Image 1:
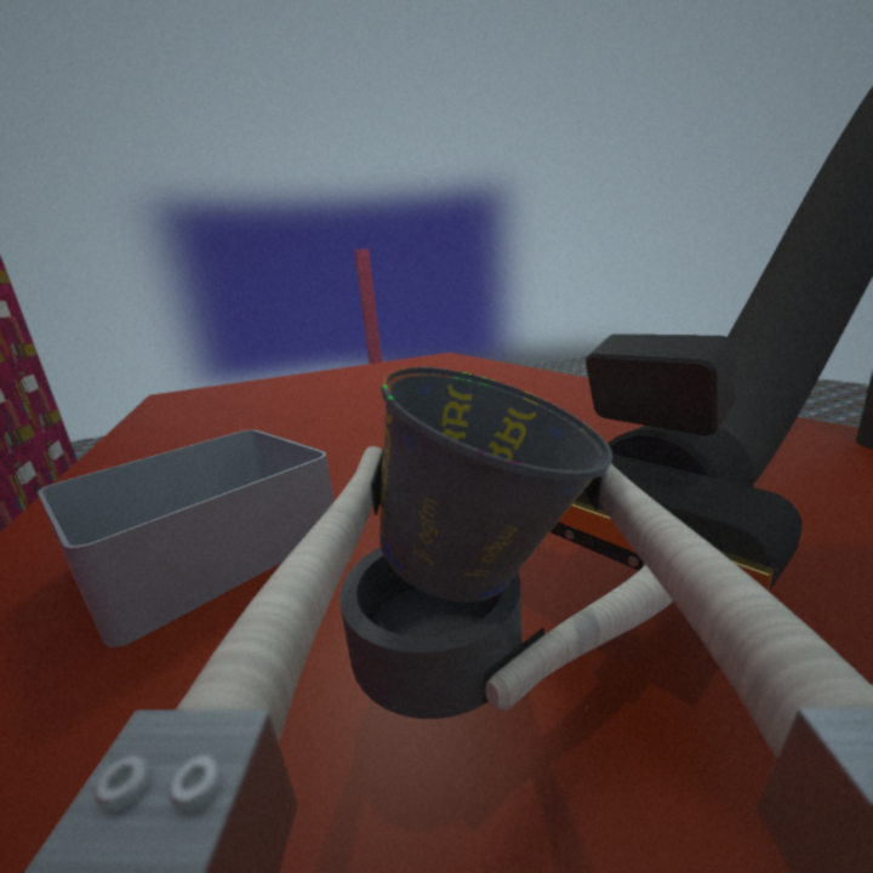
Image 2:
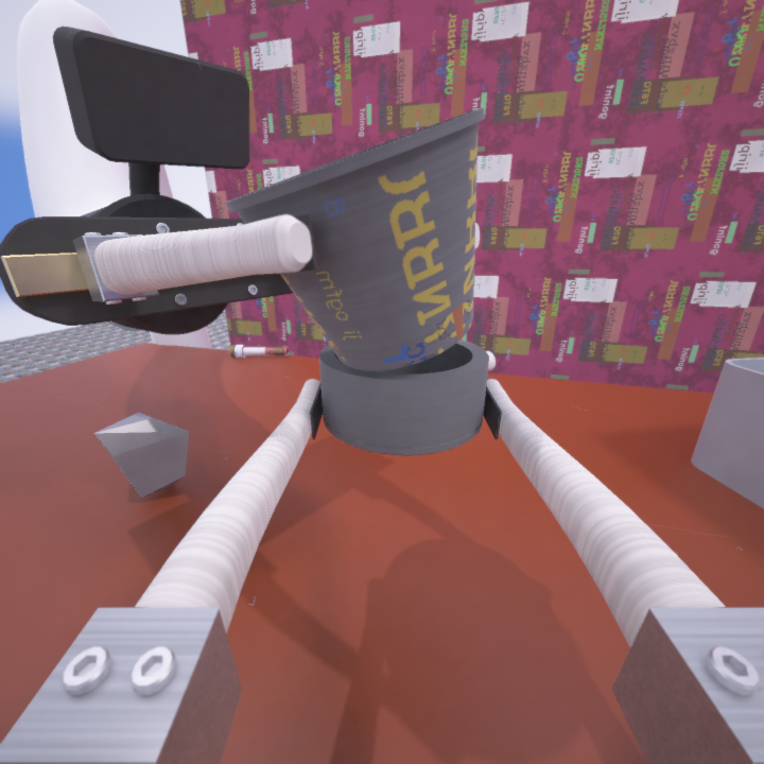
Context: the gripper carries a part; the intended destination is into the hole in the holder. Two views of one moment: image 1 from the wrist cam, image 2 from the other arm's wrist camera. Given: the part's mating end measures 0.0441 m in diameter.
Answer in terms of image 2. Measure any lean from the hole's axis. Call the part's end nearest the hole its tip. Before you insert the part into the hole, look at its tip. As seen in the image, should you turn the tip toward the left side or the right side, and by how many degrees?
The left side, 16 degrees
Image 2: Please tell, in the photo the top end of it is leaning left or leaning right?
left
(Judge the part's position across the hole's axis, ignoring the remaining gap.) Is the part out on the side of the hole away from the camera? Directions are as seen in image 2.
No
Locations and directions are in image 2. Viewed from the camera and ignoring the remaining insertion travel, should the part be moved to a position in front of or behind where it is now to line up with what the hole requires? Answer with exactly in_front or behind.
behind
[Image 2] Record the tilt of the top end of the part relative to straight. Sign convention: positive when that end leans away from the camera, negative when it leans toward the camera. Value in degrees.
-14°
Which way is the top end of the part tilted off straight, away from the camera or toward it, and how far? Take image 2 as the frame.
Toward the camera, 14 degrees
